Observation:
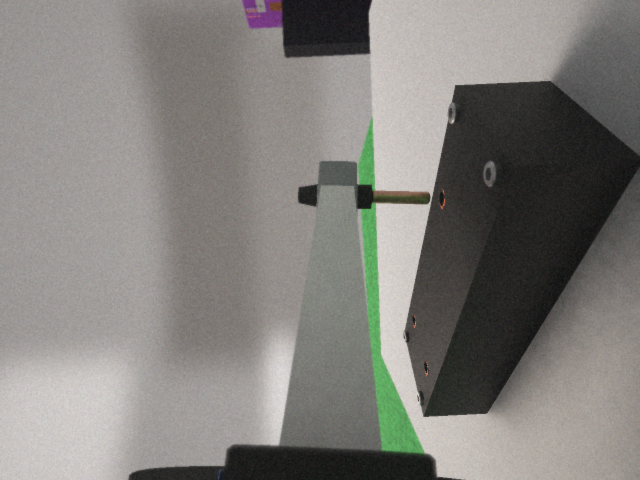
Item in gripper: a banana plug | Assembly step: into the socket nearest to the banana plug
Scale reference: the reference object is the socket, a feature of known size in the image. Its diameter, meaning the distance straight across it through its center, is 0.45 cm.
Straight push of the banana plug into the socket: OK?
No. Tilt the banana plug's rear end 4 degrees toward the bottom of the picture and 3 degrees toward the viewer, pivoting on its tip. Shift the banana plug 3.1 mm away from the viewer. Then guide it straight in.
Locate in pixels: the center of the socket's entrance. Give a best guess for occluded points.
(441, 198)
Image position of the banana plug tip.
(429, 198)
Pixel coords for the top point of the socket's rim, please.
(441, 191)
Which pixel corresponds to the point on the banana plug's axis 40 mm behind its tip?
(301, 195)
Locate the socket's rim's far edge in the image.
(439, 198)
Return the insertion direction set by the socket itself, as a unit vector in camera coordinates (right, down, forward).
[1.00, -0.05, 0.01]
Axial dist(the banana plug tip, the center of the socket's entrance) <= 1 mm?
no
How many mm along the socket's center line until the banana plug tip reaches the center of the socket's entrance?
4.9 mm
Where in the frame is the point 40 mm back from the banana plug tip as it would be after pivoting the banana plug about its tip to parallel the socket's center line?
(300, 204)
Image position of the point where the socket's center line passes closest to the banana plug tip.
(426, 199)
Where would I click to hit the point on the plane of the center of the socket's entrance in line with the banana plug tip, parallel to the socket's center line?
(444, 197)
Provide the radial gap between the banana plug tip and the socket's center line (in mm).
3.1 mm
